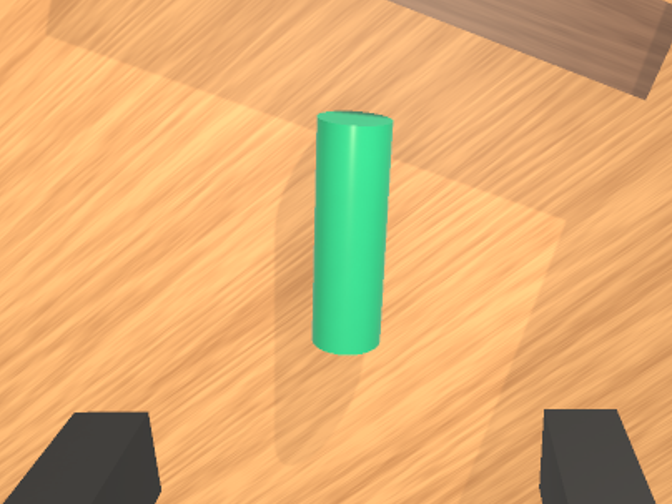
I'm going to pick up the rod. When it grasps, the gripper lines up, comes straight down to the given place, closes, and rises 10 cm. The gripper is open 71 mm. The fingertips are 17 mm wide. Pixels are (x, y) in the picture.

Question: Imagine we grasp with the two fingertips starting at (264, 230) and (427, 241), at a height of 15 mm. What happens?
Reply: It's held firmly, and lifts cleanly.
